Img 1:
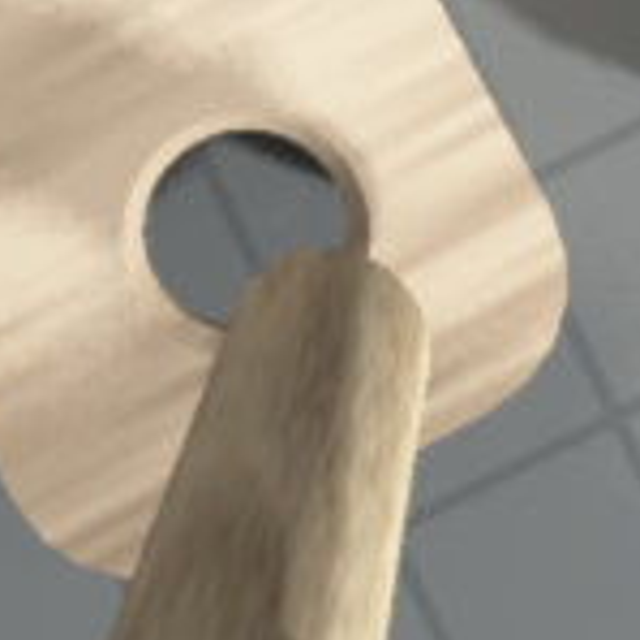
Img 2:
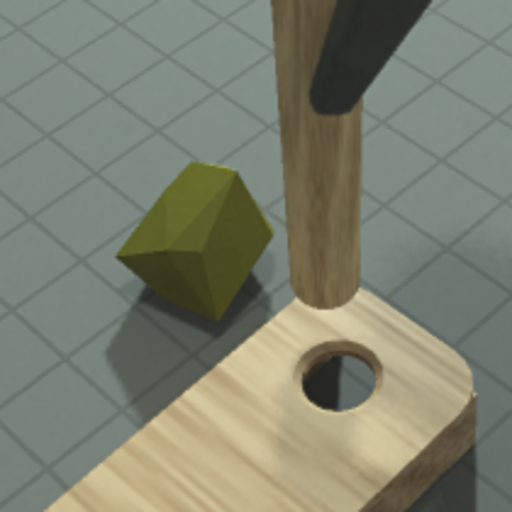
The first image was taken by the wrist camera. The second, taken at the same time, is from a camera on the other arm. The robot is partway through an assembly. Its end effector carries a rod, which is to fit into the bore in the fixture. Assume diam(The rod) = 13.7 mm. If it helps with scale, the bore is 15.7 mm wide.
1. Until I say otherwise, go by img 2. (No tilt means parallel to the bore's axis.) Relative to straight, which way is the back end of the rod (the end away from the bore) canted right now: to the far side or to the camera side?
Camera side
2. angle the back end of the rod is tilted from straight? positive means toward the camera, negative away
+10°
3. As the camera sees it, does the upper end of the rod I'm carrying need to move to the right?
No
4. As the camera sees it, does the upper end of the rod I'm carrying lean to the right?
Yes
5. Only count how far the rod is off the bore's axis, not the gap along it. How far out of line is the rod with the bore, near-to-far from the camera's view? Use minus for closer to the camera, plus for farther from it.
+4 mm
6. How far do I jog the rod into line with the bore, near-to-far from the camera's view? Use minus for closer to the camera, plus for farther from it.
-4 mm
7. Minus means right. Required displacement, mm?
-1 mm
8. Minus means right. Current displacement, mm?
1 mm
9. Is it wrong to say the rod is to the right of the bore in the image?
Yes
